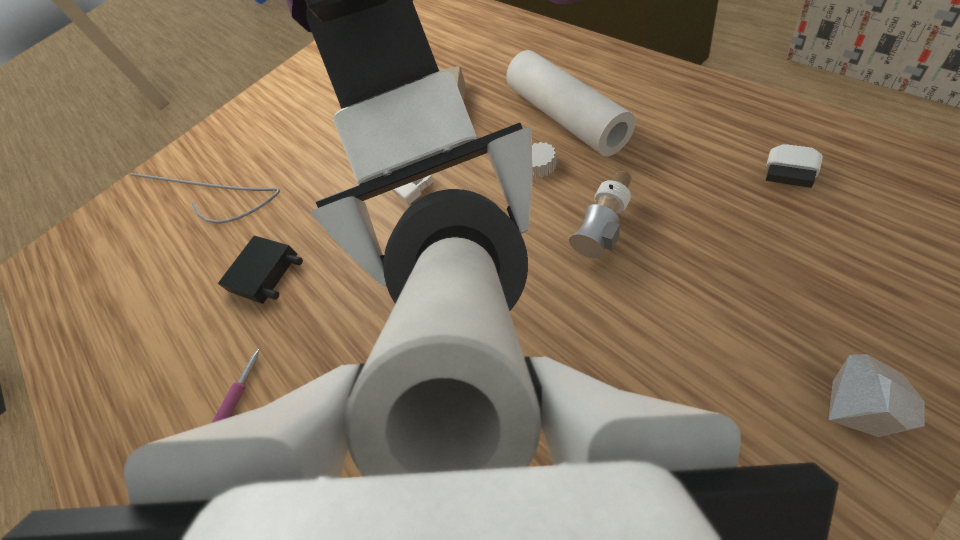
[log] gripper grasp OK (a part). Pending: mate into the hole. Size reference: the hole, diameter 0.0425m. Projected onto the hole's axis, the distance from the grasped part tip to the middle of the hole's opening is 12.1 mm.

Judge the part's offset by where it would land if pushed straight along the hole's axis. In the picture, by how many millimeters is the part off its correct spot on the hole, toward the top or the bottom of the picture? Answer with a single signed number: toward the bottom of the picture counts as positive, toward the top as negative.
+3 mm
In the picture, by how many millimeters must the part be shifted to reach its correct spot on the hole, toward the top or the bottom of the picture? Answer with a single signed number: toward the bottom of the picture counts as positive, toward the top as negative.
-3 mm
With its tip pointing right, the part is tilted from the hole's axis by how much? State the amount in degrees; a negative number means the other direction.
+2.7
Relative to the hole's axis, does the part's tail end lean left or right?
left
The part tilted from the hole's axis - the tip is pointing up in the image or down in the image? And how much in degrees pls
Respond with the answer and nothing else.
down, 2.1 degrees
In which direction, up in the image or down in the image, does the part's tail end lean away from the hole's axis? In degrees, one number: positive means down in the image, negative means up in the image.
-2.1
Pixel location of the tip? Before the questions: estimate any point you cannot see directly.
(455,278)
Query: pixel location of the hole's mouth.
(457,267)
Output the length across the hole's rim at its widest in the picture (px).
85 px
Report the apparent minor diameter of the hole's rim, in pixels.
82 px
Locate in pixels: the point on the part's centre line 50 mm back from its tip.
(452,309)
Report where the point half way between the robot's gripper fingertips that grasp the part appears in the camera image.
(446,378)
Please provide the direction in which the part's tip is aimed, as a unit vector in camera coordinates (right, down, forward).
[-0.04, -0.21, 0.98]
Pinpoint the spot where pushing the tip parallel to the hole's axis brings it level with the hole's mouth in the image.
(454,272)
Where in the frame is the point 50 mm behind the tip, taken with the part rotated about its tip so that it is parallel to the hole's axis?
(459,313)
